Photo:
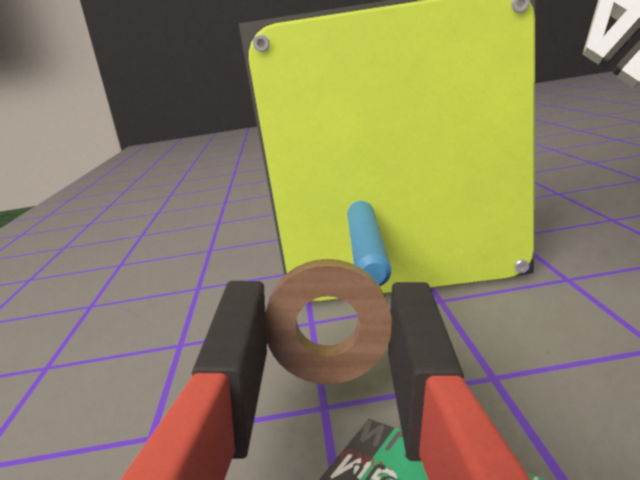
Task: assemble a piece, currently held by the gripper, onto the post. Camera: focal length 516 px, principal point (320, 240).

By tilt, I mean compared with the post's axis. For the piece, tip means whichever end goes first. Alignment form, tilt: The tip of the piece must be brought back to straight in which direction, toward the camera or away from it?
The tip must be brought back 6° toward the camera.
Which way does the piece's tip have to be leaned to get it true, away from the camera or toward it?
Toward
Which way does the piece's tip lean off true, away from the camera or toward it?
Away
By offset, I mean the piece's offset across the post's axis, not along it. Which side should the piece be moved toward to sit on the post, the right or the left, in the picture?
right
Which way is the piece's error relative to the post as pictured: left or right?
Left
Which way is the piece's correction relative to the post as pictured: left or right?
Right
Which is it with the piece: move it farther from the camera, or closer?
Move it closer to the camera, 5 mm.
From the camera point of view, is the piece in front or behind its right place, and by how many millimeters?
Behind, 5 mm
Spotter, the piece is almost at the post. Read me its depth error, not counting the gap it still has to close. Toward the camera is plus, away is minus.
-5 mm
